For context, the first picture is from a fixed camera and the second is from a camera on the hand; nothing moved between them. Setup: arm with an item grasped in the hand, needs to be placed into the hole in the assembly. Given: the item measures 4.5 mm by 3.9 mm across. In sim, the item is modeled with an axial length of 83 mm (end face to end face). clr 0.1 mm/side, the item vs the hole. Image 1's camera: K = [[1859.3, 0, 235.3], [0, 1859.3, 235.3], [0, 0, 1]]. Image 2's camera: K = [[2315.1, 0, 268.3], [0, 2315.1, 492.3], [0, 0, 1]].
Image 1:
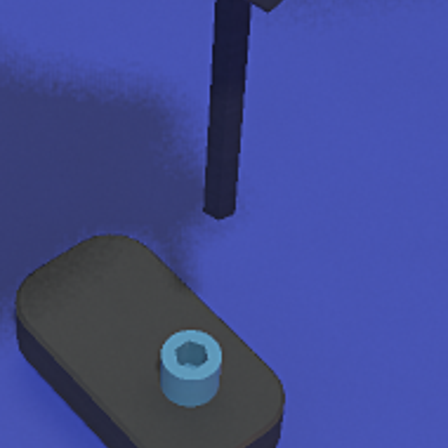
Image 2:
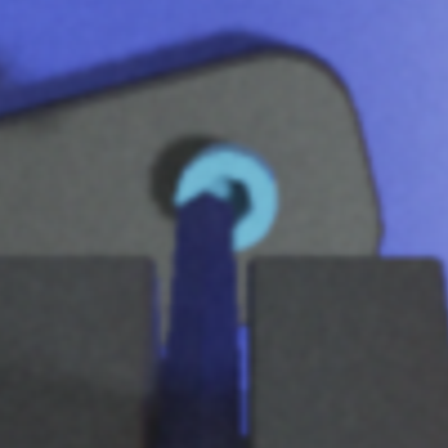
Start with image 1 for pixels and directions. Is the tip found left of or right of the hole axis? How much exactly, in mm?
Right, 2 mm
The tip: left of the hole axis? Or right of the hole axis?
Right
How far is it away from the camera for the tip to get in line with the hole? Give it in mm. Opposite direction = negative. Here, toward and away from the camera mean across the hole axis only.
-2
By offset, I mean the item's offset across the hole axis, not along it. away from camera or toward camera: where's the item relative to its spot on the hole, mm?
away from camera, 2 mm
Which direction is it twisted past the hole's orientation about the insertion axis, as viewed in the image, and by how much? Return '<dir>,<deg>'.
clockwise,14.6
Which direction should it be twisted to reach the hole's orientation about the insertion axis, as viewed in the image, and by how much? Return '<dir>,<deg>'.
counterclockwise,14.6
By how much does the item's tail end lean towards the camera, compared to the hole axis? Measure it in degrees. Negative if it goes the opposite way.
1.9
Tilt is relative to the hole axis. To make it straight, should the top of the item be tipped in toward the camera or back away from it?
It should be tipped 1.9 degrees back away from the camera.
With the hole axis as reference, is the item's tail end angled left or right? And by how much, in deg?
Left, 0.5°
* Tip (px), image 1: [219, 207]
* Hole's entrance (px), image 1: [191, 355]
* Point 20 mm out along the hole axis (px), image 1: [198, 263]
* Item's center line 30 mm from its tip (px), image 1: [231, 40]
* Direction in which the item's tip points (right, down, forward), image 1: [-0.05, 0.59, 0.80]
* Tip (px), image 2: [205, 219]
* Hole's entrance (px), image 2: [226, 202]
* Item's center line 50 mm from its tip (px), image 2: [202, 398]
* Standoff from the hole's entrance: 29 mm
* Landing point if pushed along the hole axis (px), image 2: [215, 166]
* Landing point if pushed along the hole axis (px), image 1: [208, 342]
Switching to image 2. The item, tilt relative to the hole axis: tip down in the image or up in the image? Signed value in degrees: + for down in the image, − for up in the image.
-1.4
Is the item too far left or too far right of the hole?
left
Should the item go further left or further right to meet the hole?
right
